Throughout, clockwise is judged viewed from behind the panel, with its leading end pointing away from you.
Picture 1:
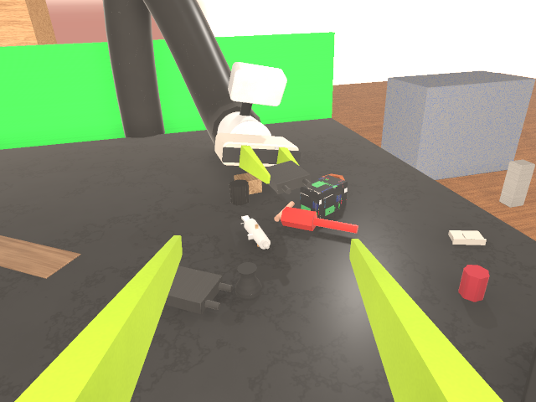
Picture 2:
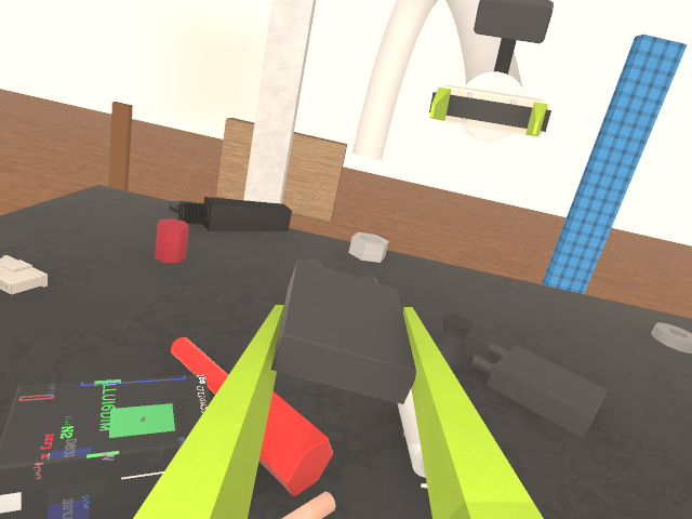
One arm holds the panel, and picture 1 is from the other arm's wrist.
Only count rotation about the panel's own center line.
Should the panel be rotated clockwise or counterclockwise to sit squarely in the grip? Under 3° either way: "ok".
Counterclockwise
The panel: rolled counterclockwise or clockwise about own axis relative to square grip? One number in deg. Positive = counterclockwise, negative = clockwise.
-18
